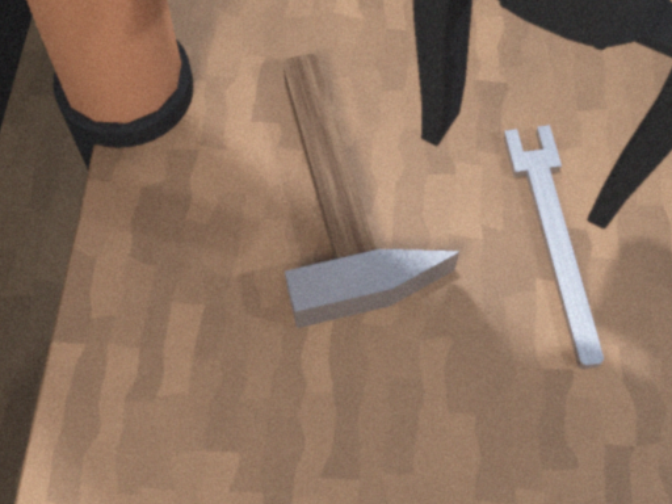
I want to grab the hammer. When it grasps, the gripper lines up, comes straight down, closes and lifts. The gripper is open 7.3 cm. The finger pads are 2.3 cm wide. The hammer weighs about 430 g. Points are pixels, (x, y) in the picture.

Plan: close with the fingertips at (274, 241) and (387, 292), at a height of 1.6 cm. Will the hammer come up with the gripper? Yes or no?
No
